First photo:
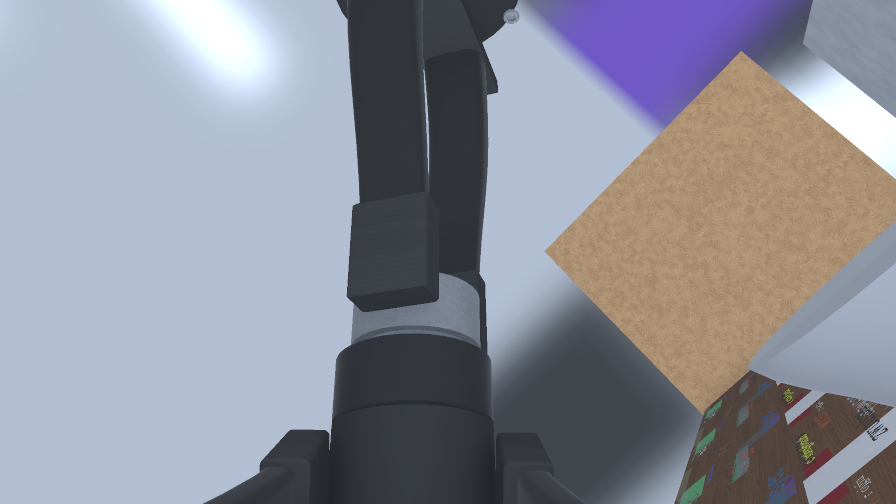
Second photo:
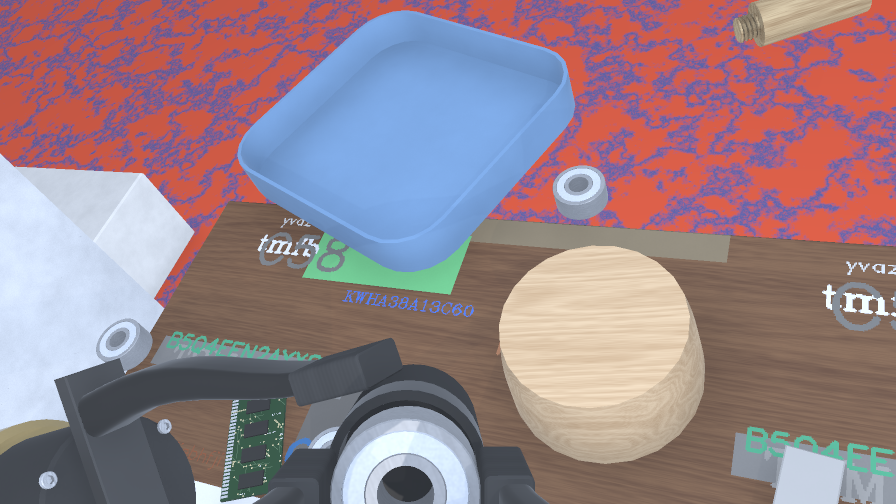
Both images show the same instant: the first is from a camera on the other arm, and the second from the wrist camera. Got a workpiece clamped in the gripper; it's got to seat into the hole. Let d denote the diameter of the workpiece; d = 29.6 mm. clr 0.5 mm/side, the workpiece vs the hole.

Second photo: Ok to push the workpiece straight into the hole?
Yes. It's lined up and straight, so slide it straight in.
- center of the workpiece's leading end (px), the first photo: (415, 351)
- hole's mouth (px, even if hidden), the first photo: (413, 362)
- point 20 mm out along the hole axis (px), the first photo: (415, 283)
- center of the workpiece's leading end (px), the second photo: (408, 475)
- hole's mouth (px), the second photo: (406, 470)
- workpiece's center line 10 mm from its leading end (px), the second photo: (406, 489)
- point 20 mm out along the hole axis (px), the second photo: (402, 499)
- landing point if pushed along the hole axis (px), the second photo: (408, 471)
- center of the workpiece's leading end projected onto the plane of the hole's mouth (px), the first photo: (415, 363)
